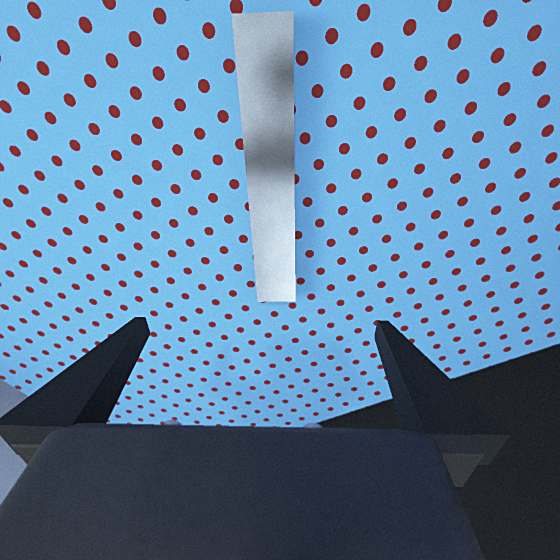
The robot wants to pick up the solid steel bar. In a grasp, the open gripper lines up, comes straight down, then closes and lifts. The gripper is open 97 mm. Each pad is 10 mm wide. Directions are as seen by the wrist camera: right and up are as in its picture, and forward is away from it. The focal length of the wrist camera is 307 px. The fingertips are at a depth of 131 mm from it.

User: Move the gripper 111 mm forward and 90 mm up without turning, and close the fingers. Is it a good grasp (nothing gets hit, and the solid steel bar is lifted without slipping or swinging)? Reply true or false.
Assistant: true

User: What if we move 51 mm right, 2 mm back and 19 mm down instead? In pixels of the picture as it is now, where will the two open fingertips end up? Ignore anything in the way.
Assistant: (266, 369) and (499, 373)

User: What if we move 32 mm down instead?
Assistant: (147, 399) and (375, 403)

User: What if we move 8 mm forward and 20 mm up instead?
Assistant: (155, 279) and (370, 281)

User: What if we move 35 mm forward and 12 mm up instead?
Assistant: (174, 293) and (355, 296)
